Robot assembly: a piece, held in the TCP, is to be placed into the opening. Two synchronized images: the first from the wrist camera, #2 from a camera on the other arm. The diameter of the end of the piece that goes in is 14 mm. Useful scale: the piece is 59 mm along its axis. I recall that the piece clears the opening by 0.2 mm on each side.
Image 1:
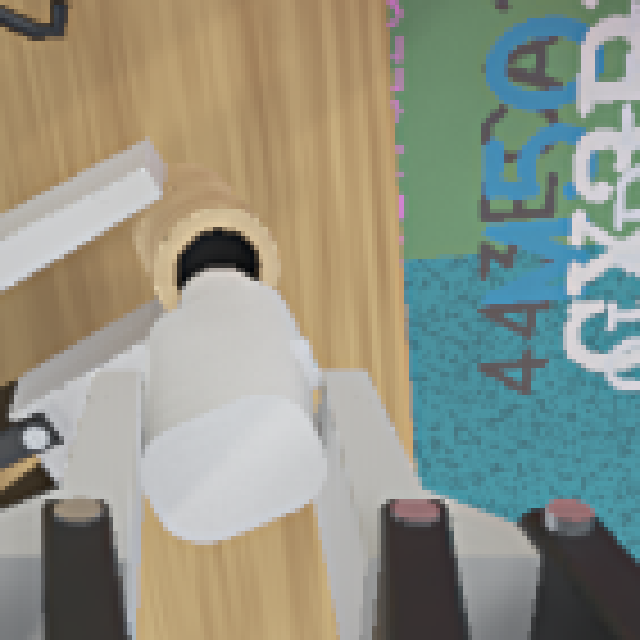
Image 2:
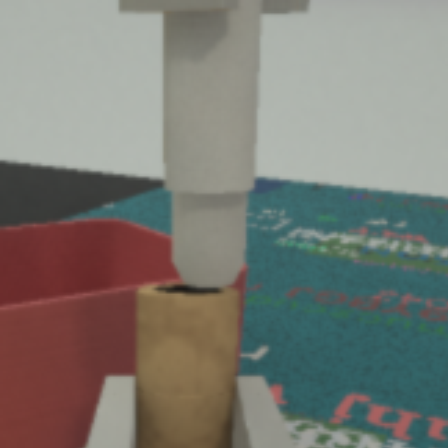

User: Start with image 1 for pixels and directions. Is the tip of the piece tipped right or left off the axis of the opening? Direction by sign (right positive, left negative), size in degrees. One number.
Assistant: 9
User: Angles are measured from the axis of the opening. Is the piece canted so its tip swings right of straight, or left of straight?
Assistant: Right
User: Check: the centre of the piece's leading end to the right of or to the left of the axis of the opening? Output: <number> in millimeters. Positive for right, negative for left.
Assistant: 0
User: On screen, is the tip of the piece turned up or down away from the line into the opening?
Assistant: up
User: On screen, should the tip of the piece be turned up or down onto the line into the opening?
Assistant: down
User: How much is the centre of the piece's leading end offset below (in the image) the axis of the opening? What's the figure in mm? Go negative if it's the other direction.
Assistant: 5
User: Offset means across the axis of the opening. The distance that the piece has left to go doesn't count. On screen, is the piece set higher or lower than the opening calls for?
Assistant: lower
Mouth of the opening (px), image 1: x=218, y=271
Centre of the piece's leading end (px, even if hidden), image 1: x=220, y=302
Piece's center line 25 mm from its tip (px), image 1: x=224, y=362
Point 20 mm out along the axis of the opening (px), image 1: x=242, y=308
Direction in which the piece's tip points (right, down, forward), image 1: [-0.02, -0.45, 0.90]
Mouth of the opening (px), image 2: x=188, y=289
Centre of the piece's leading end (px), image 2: x=208, y=281
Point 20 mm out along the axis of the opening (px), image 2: x=191, y=186
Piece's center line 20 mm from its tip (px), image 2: x=210, y=176
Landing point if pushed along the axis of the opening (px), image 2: x=208, y=291
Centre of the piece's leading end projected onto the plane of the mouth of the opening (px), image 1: x=217, y=299
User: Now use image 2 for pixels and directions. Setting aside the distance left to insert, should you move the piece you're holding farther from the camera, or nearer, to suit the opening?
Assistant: Farther
